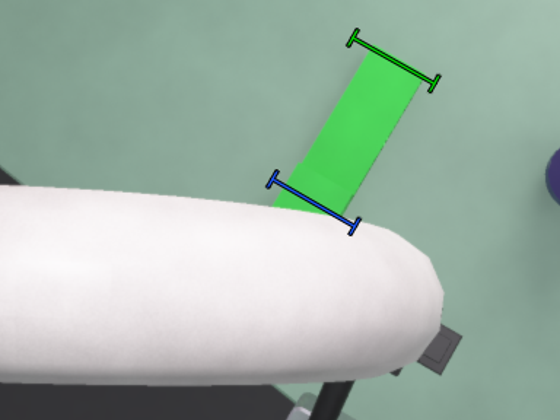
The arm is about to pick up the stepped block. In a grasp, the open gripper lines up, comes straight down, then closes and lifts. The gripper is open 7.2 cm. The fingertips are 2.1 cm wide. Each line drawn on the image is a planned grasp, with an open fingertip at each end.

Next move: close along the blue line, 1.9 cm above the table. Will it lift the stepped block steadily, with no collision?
Yes
